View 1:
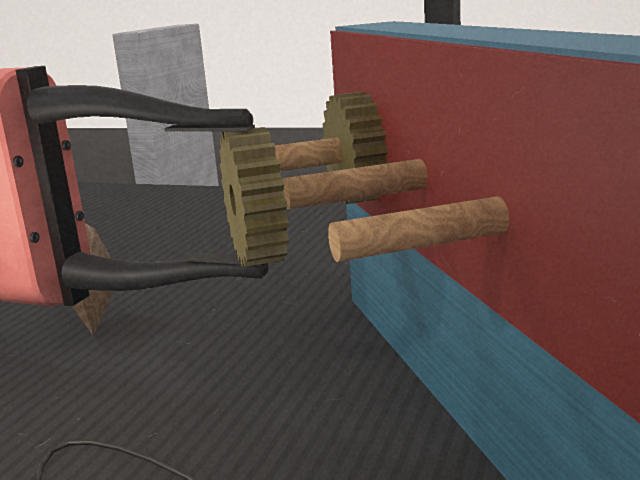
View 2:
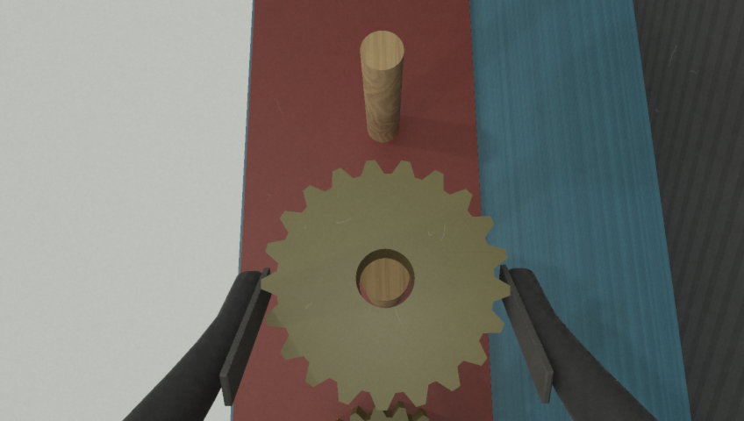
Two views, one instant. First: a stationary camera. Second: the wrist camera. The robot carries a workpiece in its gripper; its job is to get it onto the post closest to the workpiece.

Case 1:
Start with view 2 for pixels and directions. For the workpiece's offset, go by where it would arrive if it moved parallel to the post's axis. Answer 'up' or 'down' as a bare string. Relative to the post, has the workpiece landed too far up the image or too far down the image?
down
